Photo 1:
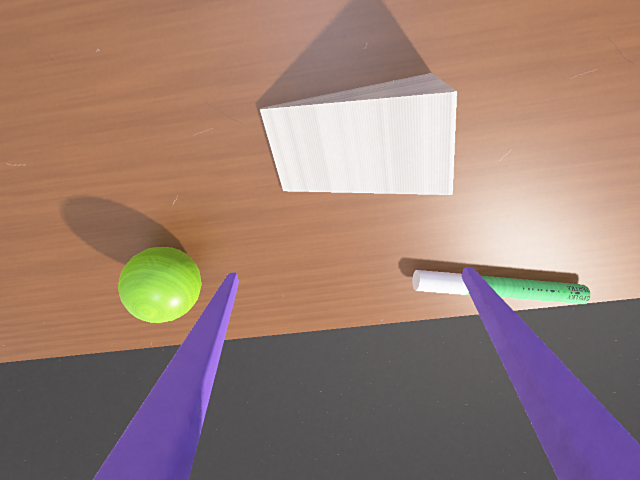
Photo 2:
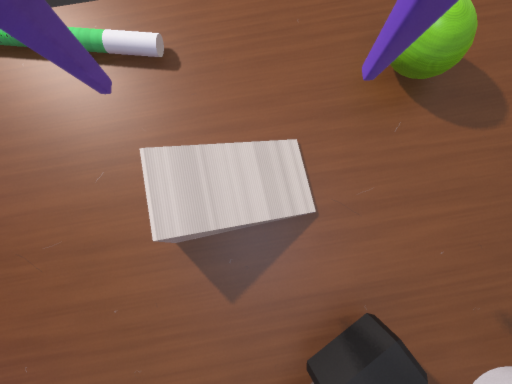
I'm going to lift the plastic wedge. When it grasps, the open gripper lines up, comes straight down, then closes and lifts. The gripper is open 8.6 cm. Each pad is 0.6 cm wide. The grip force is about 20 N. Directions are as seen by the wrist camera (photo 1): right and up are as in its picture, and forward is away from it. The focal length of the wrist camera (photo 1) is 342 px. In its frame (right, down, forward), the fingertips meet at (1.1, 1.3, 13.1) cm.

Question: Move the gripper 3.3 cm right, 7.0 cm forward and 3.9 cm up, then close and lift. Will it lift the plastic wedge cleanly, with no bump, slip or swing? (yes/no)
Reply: no

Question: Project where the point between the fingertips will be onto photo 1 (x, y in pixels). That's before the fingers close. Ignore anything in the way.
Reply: (395, 195)

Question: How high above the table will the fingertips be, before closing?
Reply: 2.9 cm

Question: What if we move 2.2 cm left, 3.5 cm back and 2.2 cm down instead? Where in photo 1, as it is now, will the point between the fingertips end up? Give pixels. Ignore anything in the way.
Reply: (284, 364)

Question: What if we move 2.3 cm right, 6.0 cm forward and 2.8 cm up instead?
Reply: (382, 213)

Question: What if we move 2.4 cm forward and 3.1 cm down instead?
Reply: (345, 338)

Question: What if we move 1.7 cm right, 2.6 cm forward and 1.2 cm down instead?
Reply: (381, 294)

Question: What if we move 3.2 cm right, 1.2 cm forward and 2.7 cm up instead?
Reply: (423, 206)

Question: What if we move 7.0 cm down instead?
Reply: (349, 456)

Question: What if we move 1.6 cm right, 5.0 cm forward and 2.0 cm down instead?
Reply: (372, 302)

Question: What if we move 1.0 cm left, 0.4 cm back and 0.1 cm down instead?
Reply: (325, 279)
